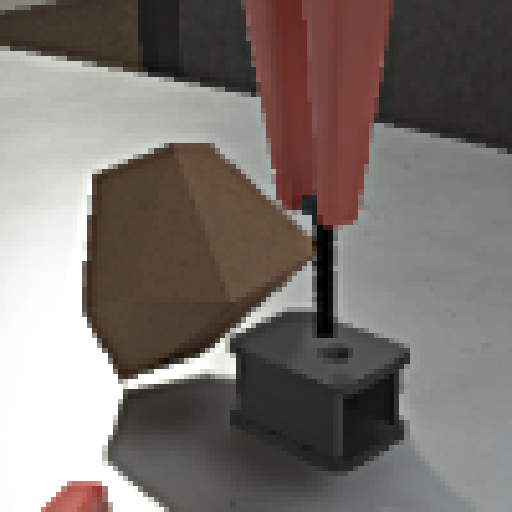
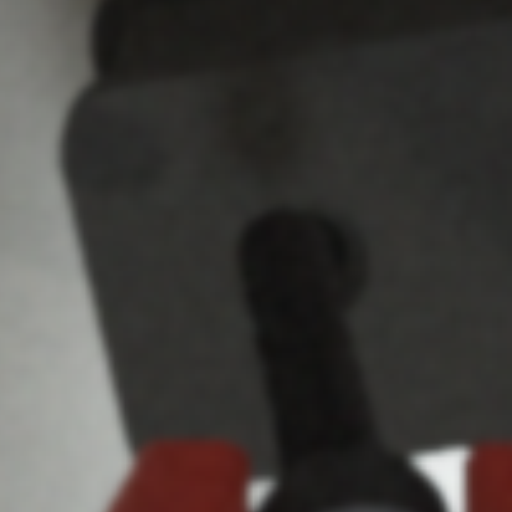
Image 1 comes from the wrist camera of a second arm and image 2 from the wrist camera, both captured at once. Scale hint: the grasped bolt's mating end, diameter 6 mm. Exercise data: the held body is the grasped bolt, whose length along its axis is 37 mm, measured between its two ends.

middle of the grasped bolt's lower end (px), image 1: (325, 335)
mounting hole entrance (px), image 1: (336, 353)
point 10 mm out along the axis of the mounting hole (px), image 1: (335, 318)
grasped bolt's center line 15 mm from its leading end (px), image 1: (324, 279)
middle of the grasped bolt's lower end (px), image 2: (280, 245)
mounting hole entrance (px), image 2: (298, 263)
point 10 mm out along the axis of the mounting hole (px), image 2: (295, 327)
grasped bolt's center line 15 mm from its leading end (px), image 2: (310, 369)
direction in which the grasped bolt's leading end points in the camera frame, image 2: [-0.11, -0.45, 0.89]
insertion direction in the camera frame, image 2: [0.03, -0.35, 0.94]
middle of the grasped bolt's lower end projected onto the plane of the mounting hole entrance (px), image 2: (283, 205)
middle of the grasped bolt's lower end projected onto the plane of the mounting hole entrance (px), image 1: (325, 359)

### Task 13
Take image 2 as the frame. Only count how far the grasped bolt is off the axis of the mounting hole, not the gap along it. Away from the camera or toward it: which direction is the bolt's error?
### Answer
Toward the camera.

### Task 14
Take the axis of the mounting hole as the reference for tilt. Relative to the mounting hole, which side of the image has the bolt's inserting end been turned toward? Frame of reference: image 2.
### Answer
Left

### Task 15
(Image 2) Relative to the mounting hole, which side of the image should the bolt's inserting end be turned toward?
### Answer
Right

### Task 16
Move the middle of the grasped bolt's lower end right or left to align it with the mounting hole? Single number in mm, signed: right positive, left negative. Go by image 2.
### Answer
1.3

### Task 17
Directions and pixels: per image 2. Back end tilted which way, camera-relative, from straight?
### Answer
Away from the camera.

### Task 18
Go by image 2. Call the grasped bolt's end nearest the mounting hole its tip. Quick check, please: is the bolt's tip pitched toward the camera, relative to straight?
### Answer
Yes

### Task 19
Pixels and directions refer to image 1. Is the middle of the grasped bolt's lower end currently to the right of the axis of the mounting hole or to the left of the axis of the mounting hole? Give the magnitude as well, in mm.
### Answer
2.8 mm left

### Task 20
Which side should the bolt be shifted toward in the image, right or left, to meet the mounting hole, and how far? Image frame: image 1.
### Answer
Right, 2.8 mm
